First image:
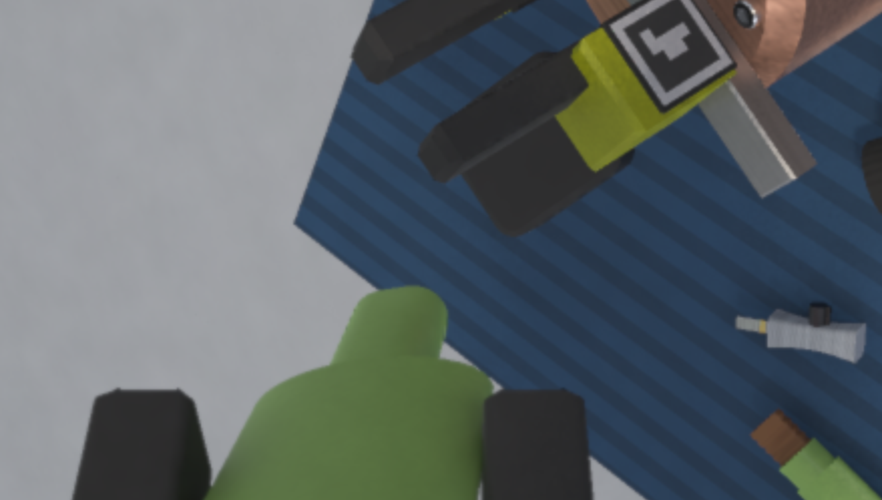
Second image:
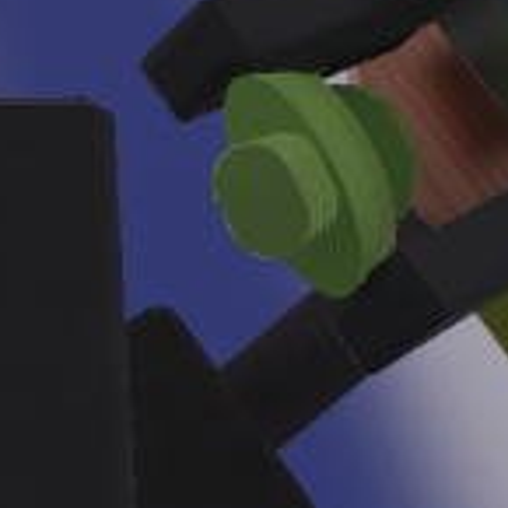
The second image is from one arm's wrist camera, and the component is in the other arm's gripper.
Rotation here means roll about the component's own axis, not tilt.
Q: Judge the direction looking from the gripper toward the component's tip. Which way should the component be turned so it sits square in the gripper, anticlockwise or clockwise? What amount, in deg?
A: 11° clockwise
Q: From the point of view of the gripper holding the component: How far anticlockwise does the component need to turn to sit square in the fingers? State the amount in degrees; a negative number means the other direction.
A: -11
